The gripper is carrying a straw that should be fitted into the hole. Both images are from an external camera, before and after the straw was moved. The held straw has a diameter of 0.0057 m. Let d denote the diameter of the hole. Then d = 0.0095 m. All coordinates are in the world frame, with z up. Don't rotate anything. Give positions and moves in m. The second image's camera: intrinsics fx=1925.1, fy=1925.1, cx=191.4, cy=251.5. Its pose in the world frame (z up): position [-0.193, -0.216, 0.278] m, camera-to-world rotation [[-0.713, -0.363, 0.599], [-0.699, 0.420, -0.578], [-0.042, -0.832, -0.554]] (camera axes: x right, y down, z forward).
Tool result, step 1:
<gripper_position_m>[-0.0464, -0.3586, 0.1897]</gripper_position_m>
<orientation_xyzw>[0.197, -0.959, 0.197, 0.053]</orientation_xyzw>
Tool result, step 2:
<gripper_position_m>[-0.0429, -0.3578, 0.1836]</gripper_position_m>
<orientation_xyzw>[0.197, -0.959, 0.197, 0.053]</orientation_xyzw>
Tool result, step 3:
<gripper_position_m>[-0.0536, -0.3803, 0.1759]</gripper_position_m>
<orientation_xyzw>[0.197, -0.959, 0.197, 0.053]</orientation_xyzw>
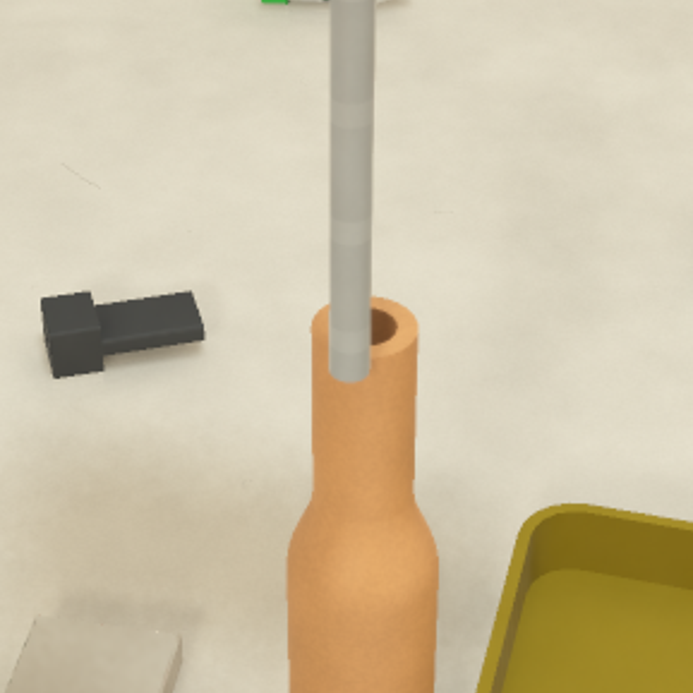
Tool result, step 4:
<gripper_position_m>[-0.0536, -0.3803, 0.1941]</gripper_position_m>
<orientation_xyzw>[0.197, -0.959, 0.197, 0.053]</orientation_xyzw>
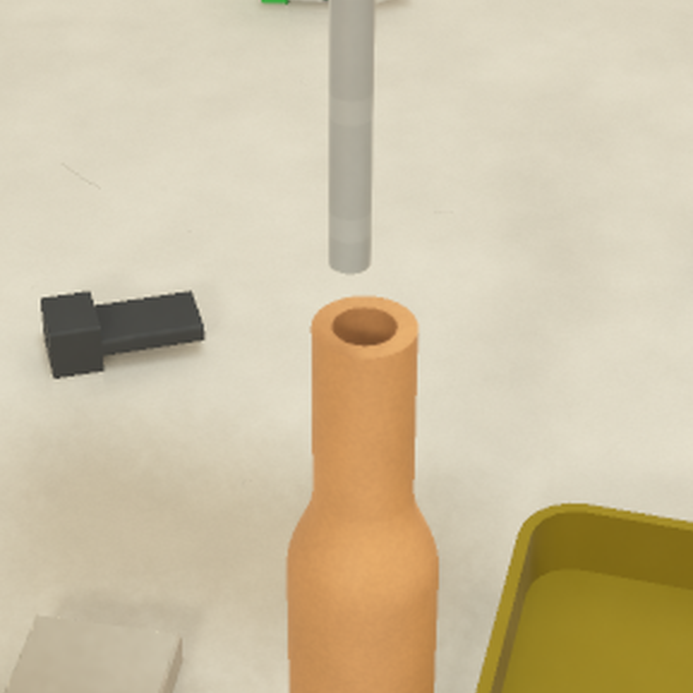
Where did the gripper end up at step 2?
[-0.0429, -0.3578, 0.1836]
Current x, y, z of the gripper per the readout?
[-0.0536, -0.3803, 0.1941]
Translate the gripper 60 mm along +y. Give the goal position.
[-0.0536, -0.3203, 0.1941]
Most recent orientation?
[0.197, -0.959, 0.197, 0.053]
